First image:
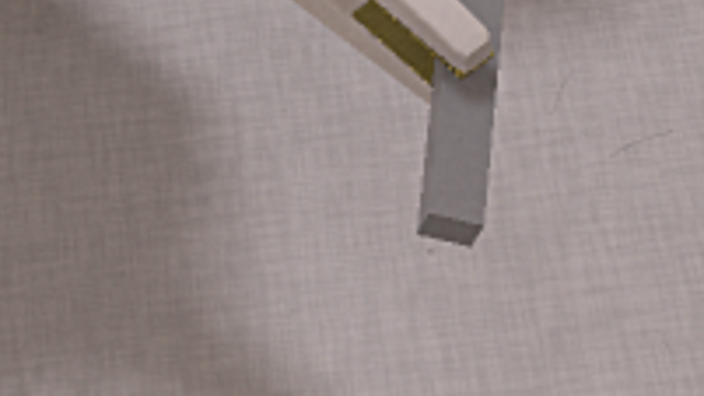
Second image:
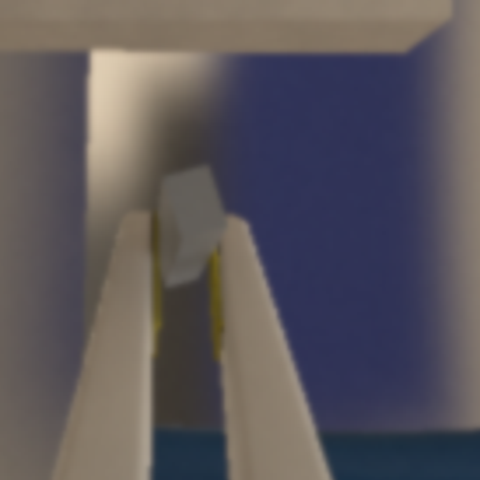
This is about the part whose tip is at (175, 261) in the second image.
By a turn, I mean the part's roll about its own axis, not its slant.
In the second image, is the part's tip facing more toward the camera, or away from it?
Away
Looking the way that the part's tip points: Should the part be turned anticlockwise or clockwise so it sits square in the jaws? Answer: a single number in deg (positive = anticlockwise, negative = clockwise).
-18
